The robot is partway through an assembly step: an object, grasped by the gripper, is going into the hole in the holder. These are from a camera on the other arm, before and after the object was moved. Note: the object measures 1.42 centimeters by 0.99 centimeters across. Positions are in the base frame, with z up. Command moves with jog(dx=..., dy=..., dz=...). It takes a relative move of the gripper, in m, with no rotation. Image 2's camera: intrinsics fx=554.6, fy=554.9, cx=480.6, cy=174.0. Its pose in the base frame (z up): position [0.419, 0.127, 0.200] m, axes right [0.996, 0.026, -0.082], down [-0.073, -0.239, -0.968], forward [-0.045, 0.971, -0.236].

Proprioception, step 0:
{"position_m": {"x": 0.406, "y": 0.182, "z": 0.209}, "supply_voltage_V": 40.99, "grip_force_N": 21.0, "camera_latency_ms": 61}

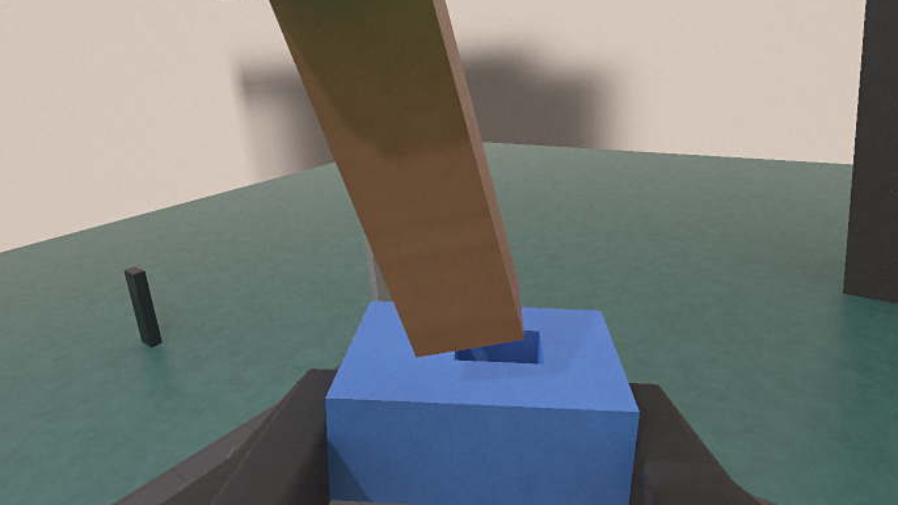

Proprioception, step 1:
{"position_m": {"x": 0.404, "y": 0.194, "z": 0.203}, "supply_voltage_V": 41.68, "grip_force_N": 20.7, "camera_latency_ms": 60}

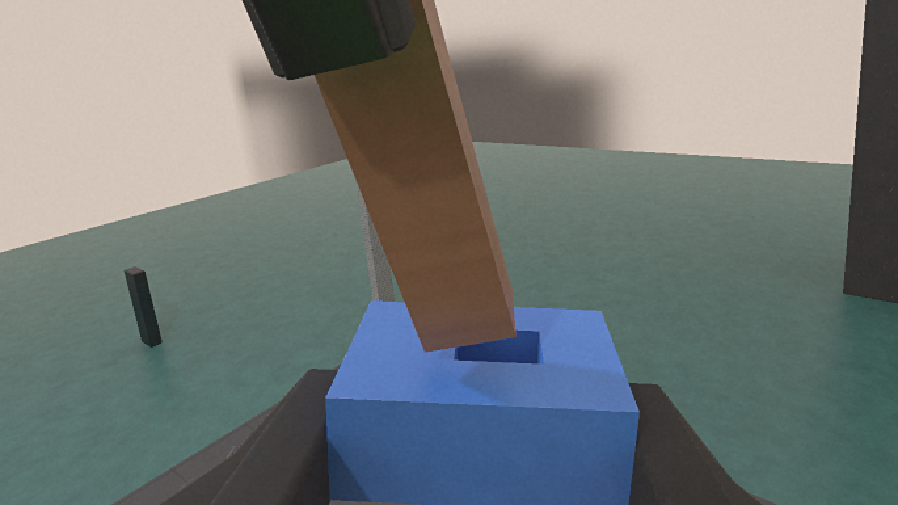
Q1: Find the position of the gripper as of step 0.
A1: {"x": 0.406, "y": 0.182, "z": 0.209}
